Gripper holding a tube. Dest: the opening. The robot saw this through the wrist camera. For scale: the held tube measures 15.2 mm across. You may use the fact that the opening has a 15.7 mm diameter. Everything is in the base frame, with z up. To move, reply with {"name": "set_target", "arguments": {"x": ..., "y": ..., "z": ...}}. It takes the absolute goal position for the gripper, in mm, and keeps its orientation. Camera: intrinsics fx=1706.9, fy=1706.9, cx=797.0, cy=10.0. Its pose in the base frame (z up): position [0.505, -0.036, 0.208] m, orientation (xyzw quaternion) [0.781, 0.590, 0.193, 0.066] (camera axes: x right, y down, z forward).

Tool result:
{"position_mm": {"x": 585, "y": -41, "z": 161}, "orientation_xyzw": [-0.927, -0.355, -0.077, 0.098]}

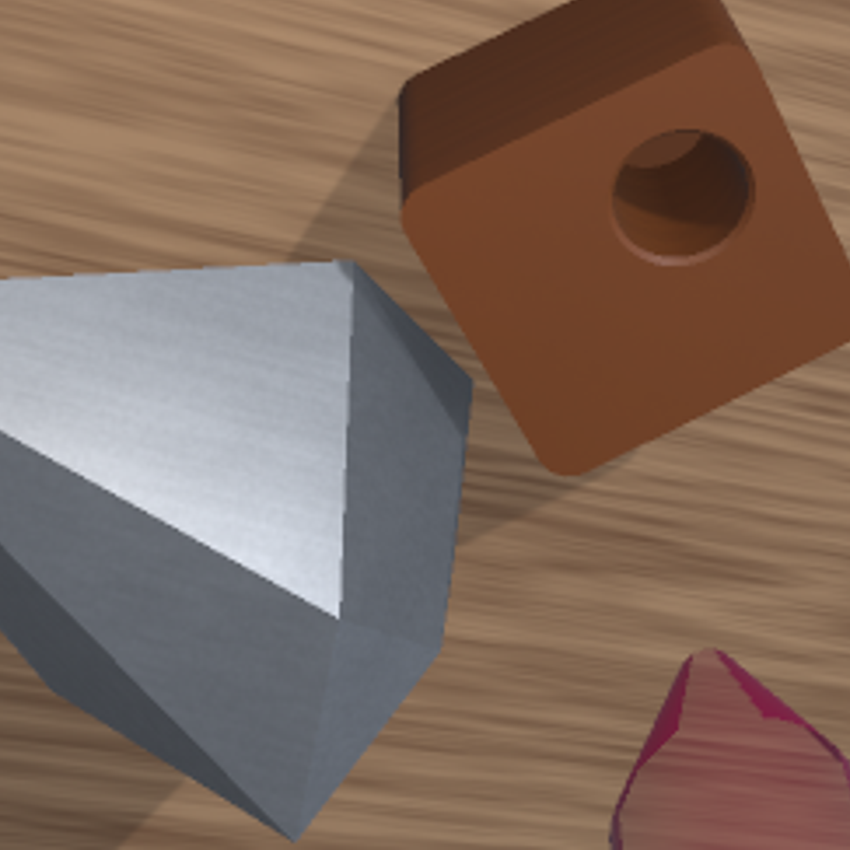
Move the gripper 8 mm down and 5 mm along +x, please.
{"name": "set_target", "arguments": {"x": 590, "y": -41, "z": 153}}
